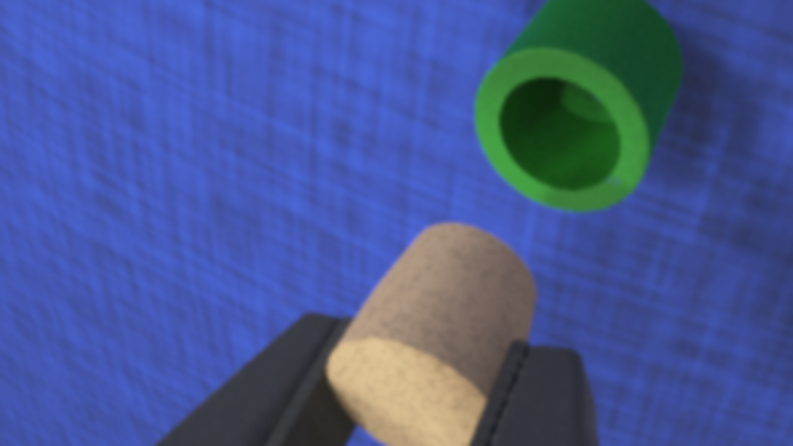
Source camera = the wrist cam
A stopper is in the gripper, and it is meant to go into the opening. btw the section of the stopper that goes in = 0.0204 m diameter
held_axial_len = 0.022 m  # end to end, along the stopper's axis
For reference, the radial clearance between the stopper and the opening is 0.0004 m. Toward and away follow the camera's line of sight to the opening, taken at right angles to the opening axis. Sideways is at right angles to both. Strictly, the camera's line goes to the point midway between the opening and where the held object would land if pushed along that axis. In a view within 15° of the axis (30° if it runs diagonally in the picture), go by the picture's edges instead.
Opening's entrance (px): (558, 135)
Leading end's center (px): (472, 277)
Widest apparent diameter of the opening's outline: 131 px
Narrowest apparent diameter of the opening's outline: 103 px
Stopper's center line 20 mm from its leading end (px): (420, 392)
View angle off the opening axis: 37 degrees
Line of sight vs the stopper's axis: 48 degrees
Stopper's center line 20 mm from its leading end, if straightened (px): (415, 389)
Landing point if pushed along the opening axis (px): (553, 135)
